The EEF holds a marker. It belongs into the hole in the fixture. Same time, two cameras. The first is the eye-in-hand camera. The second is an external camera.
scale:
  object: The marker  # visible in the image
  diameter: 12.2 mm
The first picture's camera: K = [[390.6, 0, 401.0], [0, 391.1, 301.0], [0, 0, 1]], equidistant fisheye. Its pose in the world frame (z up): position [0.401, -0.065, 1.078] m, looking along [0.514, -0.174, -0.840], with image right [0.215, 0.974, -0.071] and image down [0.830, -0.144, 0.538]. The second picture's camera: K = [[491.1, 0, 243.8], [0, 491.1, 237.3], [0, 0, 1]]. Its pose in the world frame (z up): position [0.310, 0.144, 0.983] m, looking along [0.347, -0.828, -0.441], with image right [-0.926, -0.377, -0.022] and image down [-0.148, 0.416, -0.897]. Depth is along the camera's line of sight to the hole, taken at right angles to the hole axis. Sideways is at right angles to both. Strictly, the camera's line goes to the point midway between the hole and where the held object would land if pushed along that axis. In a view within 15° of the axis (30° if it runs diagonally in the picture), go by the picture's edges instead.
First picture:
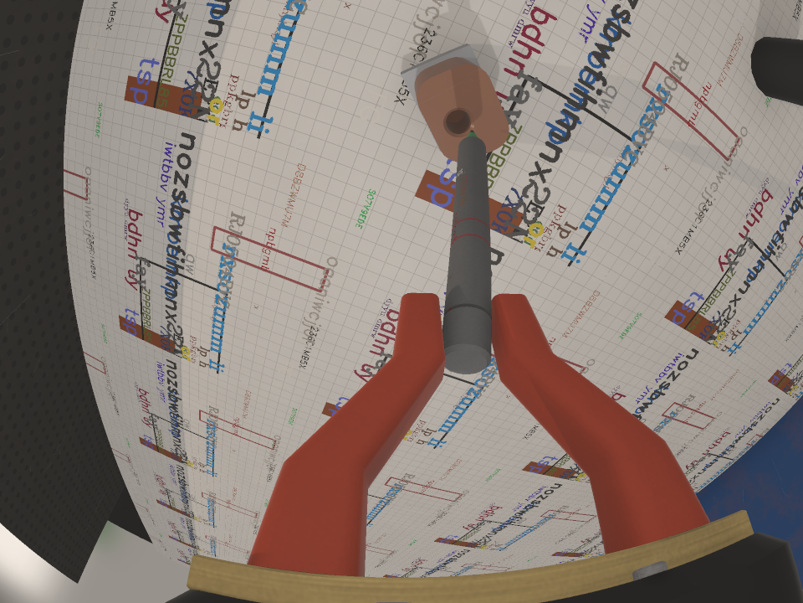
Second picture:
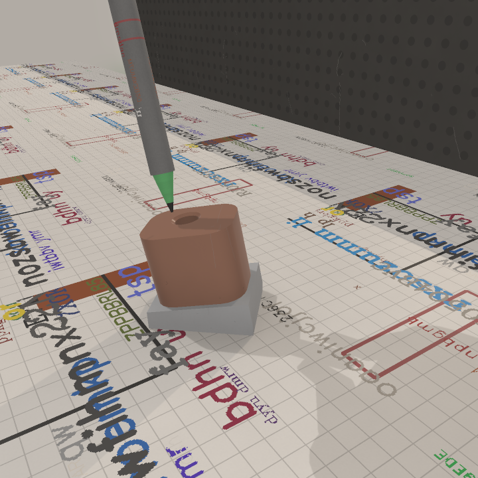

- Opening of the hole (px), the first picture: (459, 122)
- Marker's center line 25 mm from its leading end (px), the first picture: (472, 153)
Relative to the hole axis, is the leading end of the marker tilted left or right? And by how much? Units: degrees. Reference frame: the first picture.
Right, 11°
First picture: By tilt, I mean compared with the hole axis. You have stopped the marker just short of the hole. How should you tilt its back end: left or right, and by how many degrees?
Right, 11°
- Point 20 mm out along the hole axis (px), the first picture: (465, 134)
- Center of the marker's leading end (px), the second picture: (172, 212)
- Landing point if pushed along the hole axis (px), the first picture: (470, 128)
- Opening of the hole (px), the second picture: (186, 218)
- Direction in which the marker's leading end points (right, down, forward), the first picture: [0.15, -0.74, 0.66]
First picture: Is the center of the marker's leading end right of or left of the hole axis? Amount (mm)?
Right, 3.5 mm
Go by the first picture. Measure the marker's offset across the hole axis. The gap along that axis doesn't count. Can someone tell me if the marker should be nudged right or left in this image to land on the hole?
It should be nudged left.
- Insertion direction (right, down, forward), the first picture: [0.00, -0.65, 0.76]
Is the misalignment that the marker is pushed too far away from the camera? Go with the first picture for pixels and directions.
Yes
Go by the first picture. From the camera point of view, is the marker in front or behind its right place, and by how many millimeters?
Behind, 5.3 mm
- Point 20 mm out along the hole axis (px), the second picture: (176, 181)
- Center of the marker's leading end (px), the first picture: (472, 131)
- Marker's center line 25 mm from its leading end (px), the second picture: (160, 162)
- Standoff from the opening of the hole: 5.7 mm
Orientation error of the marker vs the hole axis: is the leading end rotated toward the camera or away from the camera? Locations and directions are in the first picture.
Toward
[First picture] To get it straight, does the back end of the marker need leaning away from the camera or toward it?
Toward the camera
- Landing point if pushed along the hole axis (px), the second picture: (174, 222)
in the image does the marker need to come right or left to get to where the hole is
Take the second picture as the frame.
right
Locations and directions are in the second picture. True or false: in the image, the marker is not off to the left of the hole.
False
